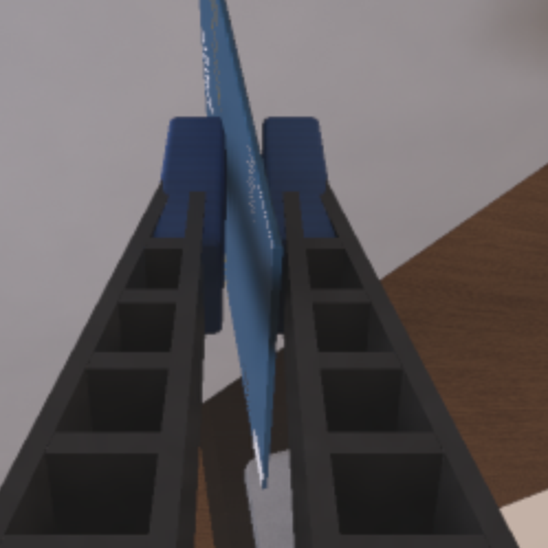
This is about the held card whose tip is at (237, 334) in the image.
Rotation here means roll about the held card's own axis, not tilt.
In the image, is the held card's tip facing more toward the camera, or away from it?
Away

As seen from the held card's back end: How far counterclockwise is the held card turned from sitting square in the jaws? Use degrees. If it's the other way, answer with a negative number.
+10
